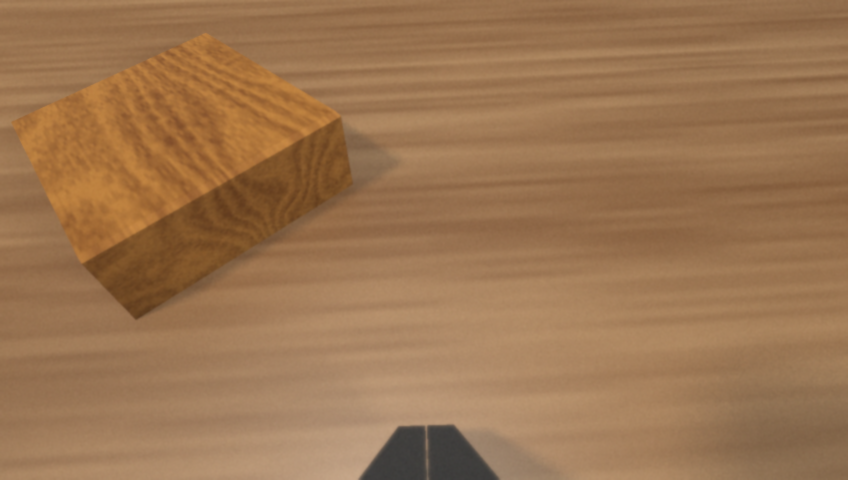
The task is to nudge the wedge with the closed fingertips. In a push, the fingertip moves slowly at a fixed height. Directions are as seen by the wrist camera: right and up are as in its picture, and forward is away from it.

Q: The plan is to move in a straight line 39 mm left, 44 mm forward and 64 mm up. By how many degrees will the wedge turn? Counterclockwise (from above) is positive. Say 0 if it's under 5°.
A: 36
